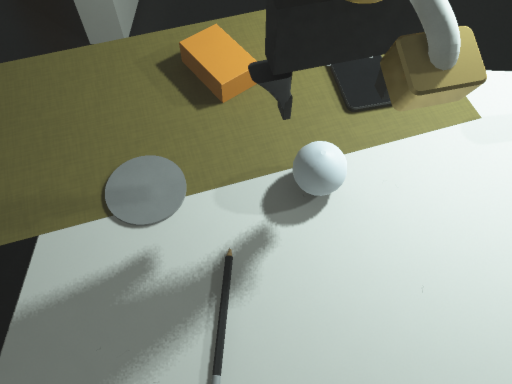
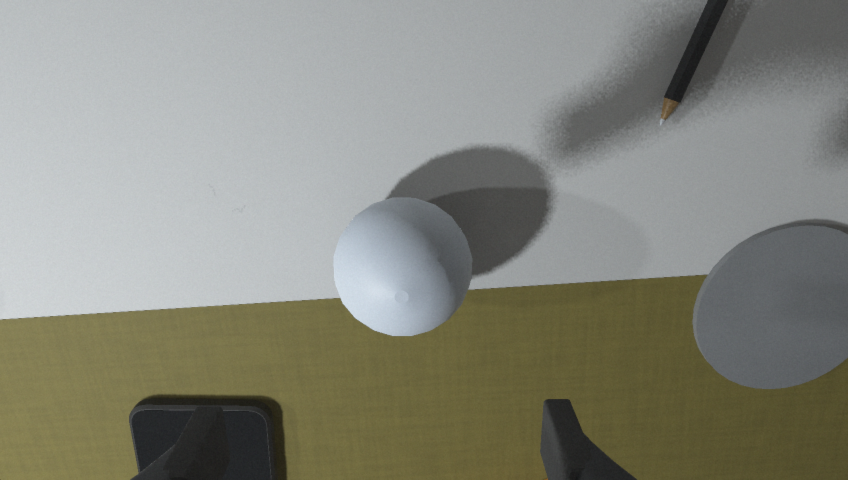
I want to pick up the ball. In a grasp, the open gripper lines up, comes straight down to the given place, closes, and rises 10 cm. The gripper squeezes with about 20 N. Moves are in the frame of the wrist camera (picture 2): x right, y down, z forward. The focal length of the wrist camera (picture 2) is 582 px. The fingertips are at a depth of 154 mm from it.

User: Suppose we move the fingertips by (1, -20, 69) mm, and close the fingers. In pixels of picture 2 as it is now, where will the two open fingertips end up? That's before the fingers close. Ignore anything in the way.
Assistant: (291, 322) and (508, 317)

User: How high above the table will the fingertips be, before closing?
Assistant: 47 mm

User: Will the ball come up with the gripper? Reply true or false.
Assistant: false

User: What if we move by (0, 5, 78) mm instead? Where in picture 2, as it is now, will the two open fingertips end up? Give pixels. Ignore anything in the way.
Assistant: (293, 380) and (501, 375)

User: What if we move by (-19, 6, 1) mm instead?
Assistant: (158, 452) and (470, 445)

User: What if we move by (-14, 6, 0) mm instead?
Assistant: (173, 456) and (487, 449)

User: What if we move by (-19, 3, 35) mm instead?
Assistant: (206, 405) and (461, 399)
